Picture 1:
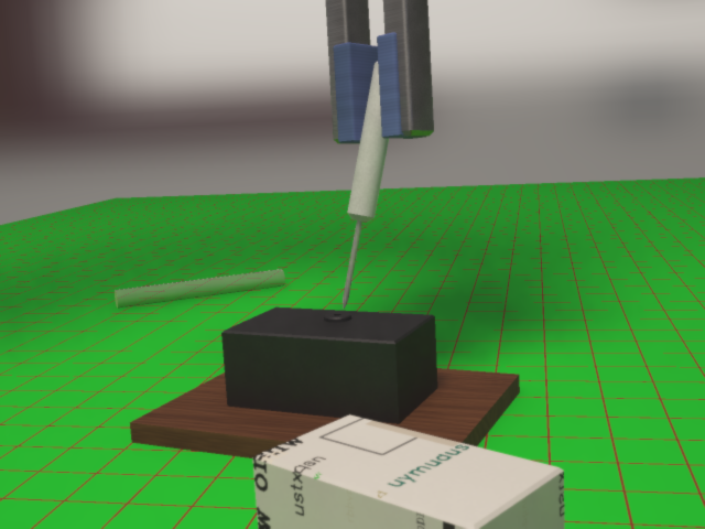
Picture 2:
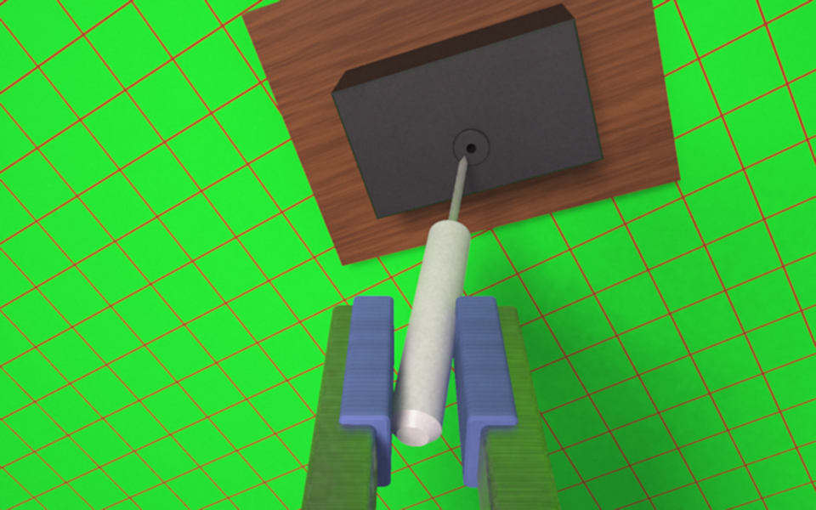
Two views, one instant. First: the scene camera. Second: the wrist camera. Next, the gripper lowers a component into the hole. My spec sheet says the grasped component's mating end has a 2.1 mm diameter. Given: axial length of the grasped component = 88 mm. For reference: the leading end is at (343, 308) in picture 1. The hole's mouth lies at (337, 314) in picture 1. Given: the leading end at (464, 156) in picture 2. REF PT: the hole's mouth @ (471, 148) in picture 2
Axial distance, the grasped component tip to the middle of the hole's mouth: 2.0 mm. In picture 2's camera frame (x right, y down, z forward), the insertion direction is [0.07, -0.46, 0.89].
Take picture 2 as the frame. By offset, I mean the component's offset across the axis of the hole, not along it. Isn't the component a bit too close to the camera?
No
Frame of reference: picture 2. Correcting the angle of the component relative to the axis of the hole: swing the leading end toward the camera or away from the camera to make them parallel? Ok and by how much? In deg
Away, 14°
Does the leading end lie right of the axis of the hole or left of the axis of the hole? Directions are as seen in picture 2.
Left
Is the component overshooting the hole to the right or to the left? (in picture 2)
left
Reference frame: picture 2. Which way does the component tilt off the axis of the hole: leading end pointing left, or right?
Right
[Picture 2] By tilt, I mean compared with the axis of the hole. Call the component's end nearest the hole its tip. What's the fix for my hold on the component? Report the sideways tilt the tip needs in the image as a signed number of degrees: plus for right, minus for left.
-6°
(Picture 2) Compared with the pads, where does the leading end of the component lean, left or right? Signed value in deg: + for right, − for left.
9
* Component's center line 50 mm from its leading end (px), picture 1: (369, 167)
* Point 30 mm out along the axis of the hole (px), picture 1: (332, 230)
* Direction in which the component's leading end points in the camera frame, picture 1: [-0.18, 0.98, 0.05]
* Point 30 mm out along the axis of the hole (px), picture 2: (472, 191)
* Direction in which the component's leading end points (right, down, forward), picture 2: [0.16, -0.65, 0.74]
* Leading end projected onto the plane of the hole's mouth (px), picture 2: (464, 154)
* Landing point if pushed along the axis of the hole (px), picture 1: (344, 314)
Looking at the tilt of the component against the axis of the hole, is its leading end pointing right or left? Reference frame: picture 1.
Left
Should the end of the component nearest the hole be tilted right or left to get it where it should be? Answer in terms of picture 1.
right
